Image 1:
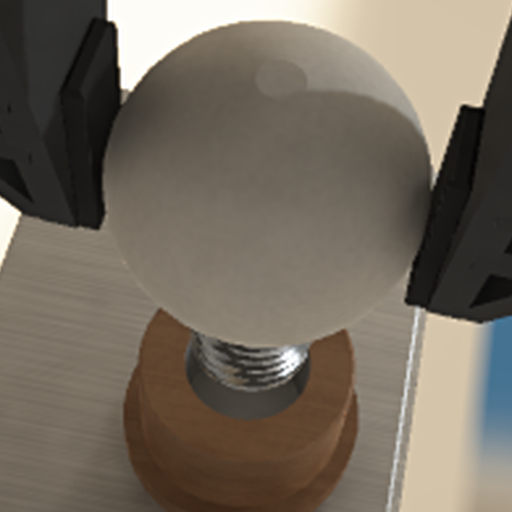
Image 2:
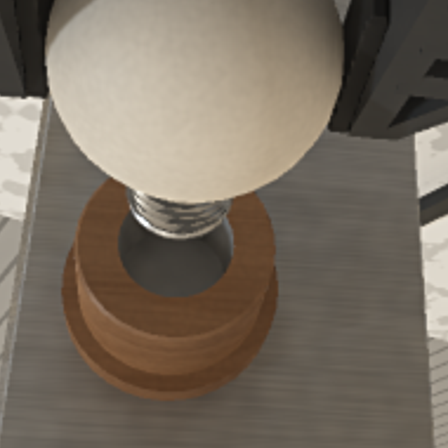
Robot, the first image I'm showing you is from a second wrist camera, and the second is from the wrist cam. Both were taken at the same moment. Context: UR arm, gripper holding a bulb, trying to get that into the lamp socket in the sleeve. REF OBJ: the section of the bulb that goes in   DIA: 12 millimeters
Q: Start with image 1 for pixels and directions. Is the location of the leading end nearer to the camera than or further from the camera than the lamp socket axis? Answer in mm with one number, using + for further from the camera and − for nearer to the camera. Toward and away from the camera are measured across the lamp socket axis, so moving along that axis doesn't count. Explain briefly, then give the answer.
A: Image 1: leading end at [250, 339], lamp socket at [248, 361]
Image 2: leading end at [180, 192], lamp socket at [176, 242]
Let g be the gap along the axis, d the offset away from image 1's camera, and s the offset to the right in image 1
s ≈ 0.0 mm
In image 1 it looks 2.2 mm out along the axis: 0.44 g + 0.9 d = 2.2
In image 2 it looks 5.5 mm out along the axis: 0.4 g - 0.91 d - 0.13 s = 5.5
Solving: g = 9.1 mm, d = -2.0 mm
=> -2.0
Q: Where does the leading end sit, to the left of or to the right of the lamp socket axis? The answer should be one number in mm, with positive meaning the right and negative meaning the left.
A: 0.0
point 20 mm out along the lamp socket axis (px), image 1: [259, 266]
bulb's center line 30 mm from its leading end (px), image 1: [271, 162]
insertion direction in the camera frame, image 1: [-0.11, 0.52, 0.84]
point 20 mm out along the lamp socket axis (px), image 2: [186, 161]
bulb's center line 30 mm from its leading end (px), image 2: [198, 34]
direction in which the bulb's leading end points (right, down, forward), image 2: [-0.11, 0.52, 0.84]
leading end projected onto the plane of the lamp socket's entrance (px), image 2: [176, 226]
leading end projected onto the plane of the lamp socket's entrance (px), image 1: [245, 378]
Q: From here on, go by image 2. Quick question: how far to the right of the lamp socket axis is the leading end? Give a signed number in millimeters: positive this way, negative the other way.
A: -0.2
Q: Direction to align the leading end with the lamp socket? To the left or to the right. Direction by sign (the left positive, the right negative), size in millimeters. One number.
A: -0.2
